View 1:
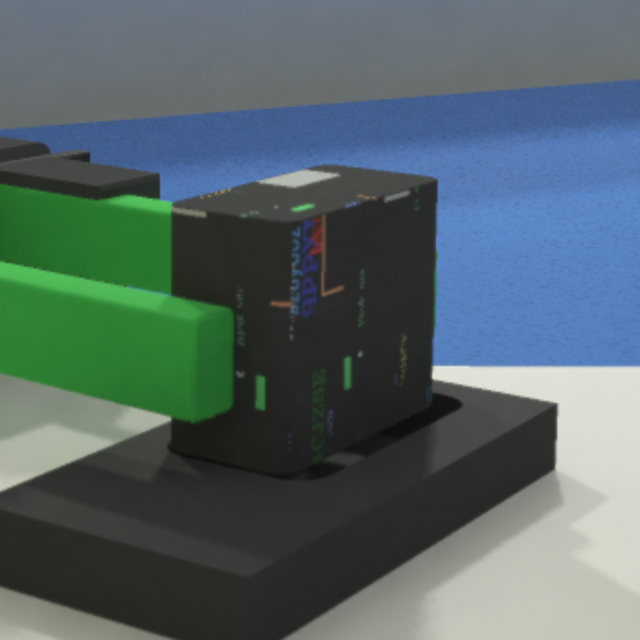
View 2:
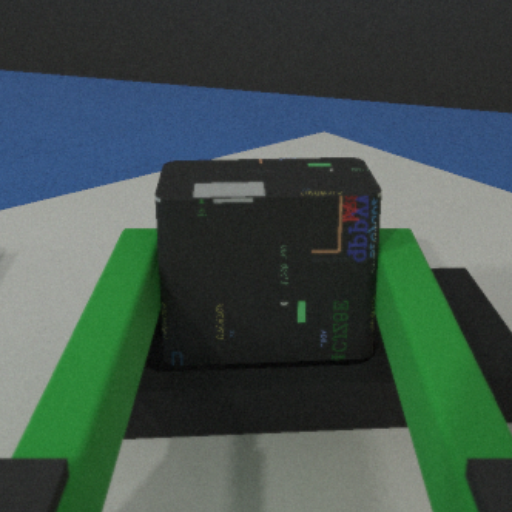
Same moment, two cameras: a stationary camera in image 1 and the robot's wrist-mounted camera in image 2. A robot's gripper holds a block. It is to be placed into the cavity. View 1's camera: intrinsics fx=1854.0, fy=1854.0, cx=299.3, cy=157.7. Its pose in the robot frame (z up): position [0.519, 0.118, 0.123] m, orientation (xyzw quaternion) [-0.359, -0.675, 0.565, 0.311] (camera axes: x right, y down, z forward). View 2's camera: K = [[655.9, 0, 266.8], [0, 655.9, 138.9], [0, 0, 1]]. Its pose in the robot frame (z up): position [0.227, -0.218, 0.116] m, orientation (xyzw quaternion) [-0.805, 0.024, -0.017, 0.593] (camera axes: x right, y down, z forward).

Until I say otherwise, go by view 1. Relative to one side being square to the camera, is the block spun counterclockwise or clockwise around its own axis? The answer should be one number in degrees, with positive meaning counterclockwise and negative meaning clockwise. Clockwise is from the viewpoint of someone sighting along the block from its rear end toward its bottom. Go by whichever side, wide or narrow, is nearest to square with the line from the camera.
-33
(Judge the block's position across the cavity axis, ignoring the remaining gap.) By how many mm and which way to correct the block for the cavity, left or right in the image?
2.7 mm right
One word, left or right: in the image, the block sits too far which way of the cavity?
left
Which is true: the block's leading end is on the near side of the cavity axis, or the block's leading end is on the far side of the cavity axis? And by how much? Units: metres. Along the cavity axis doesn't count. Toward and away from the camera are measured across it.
Near side, 0.0012 m
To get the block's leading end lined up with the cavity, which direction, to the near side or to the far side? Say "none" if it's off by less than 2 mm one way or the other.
none
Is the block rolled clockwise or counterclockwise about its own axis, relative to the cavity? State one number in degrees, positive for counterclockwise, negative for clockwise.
0
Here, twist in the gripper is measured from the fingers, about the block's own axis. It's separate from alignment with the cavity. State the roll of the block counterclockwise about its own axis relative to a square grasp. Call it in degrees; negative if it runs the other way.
+3
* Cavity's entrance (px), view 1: x=320, y=423
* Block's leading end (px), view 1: x=306, y=424
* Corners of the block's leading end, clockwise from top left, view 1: x=161, y=448, x=322, y=379, x=439, y=402, x=287, y=478
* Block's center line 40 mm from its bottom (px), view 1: x=309, y=217
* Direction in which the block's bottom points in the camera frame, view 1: [-0.01, 0.99, 0.17]
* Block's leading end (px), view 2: x=266, y=331
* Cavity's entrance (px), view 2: x=257, y=329
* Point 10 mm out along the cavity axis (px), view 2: x=257, y=296
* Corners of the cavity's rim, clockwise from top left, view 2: x=152, y=299, x=355, y=293, x=381, y=363, x=137, y=372
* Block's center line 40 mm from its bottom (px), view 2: x=266, y=194
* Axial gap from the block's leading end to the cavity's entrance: 0.0001 m
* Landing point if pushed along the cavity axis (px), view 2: x=266, y=332
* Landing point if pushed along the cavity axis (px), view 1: x=306, y=425
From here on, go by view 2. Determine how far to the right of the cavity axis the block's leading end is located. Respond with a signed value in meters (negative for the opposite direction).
+0.0025
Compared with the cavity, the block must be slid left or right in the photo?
Left
